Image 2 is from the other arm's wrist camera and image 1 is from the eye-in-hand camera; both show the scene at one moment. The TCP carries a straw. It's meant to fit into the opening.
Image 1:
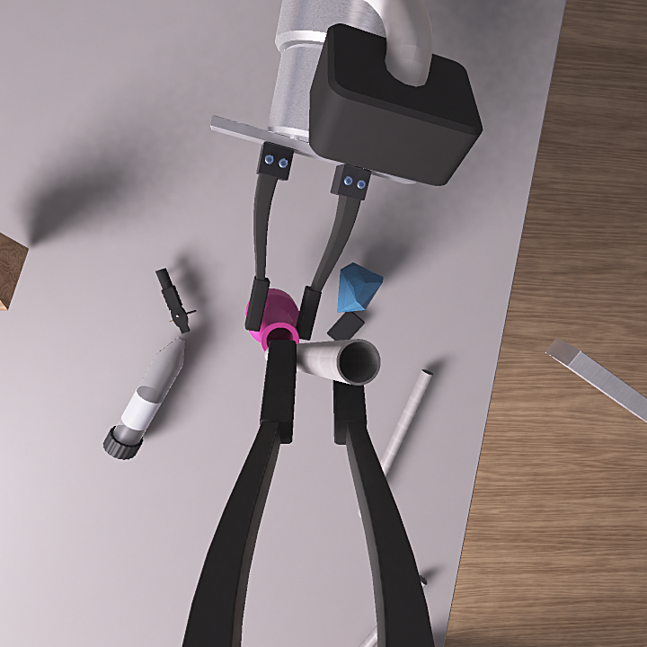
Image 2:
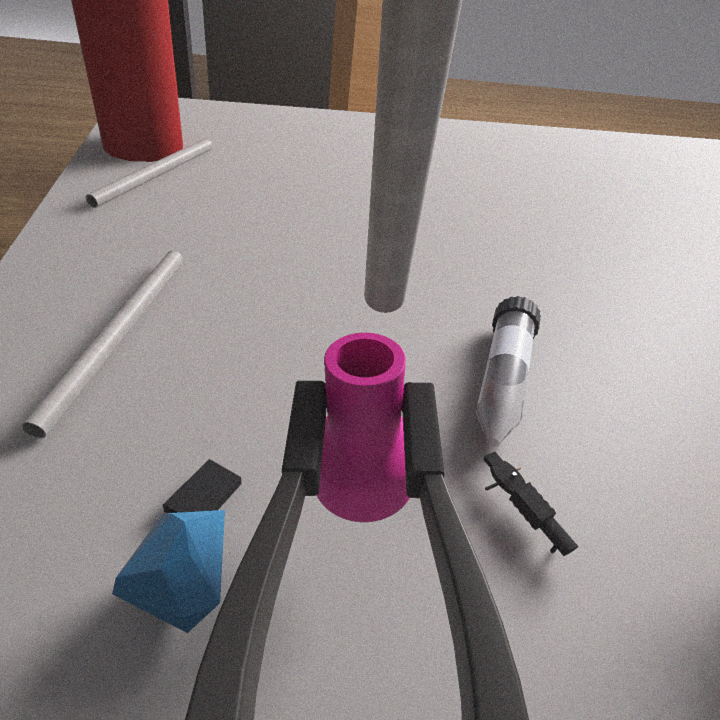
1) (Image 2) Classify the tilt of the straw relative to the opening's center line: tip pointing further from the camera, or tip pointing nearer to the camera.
further
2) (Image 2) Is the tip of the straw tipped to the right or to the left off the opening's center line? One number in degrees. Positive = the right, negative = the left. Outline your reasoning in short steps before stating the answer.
Tip at (384, 295)
50 mm back along its center line: (405, 134)
If it were straight, that would be at (393, 87)
The difference has a component of 10.7 px to the right
At about 5.31 px/mm, that's 10.7 / 5.31 = 2.0 mm
Its tail end leans asin(2.0 / 50) = 2° that way, so its tip points to the left
So: -2
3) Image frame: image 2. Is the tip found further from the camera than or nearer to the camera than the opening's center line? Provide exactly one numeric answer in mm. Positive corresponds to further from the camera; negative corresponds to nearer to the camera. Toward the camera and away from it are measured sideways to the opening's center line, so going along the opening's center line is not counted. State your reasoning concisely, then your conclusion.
Image 2: tip at (384, 295), opening at (364, 357)
Image 1: tip at (274, 354), opening at (280, 340)
Let g be the gap along the axis, d the offset away from image 2's camera, and s the offset to the right in image 2
s ≈ 5.0 mm
In image 2 it looks 16.6 mm out along the axis: 0.75 g + 0.66 d - 0.02 s = 16.6
In image 1 it looks 6.8 mm out along the axis: 0.35 g + 0.81 d - 0.46 s = 6.8
Solving: g = 20.0 mm, d = 2.6 mm
So: 2.6
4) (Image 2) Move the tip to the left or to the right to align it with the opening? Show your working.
Tip at (384, 295), opening at (364, 357)
Gap along the axis ≈ 20.0 mm
Pushed straight in, it lands at (382, 351)
Its miss has a component of 17.2 px to the right
Scale that way ≈ 3.42 px/mm
Offset = 17.2 / 3.42 = 5.0 mm
So: left
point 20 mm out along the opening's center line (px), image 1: (283, 352)
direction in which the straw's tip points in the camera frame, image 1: [-0.23, 0.05, 0.97]
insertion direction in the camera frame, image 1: [-0.20, -0.31, 0.93]
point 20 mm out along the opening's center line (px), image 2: (365, 300)
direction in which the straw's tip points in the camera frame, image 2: [-0.03, 0.45, 0.89]
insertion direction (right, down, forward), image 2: [0.00, 0.74, 0.67]
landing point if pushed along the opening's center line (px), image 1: (271, 342)
